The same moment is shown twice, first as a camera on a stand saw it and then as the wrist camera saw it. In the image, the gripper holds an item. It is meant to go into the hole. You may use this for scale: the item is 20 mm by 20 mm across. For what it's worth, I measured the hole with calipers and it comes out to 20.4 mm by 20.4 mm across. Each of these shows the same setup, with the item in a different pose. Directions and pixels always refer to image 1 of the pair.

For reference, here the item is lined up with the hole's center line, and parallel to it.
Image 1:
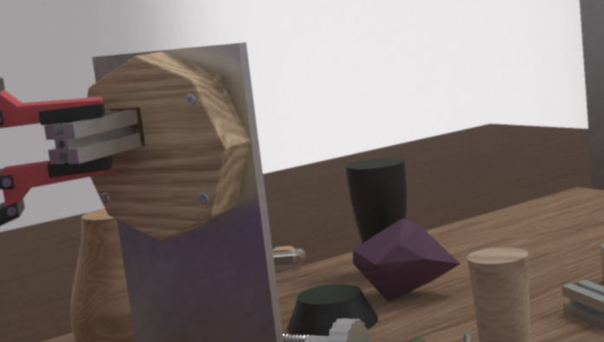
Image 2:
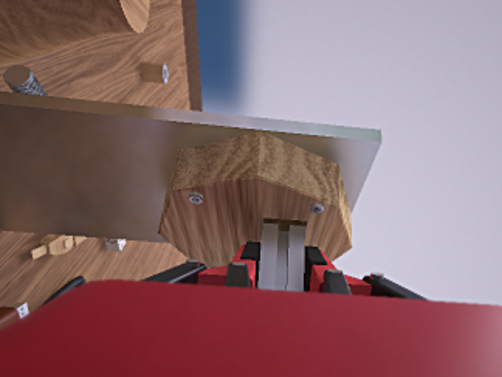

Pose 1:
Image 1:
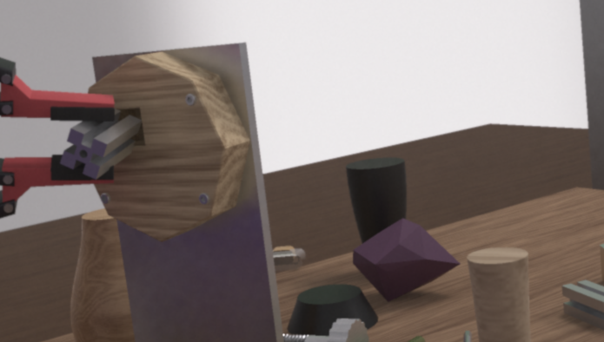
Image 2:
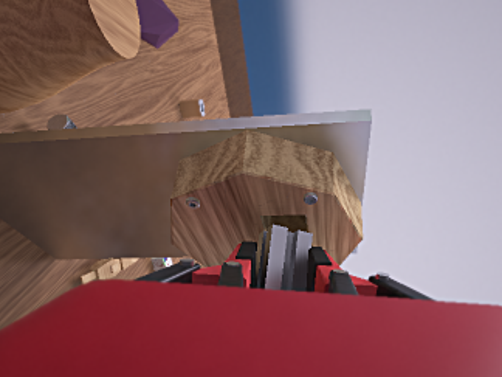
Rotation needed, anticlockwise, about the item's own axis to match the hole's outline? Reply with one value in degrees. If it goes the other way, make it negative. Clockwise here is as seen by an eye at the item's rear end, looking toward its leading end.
+30

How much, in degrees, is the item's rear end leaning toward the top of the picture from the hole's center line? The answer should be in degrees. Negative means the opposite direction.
-9

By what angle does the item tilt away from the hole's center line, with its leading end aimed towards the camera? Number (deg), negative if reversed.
-17

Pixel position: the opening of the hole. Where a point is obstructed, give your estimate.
(127, 128)

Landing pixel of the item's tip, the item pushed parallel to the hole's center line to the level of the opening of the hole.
(124, 128)

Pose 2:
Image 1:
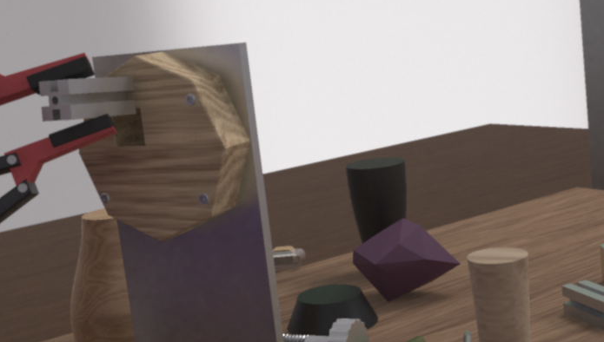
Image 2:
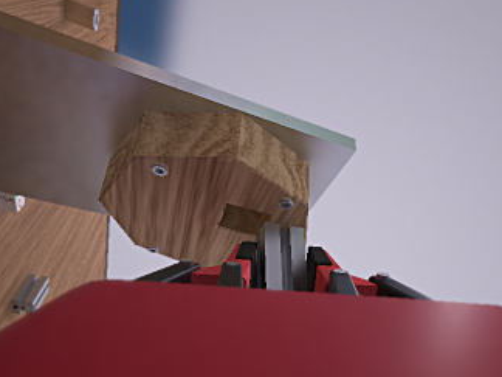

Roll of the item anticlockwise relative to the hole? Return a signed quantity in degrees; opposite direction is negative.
0

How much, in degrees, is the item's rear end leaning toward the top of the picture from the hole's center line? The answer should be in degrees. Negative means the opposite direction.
+5

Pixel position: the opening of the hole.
(127, 128)

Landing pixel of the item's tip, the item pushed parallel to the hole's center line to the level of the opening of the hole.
(123, 95)
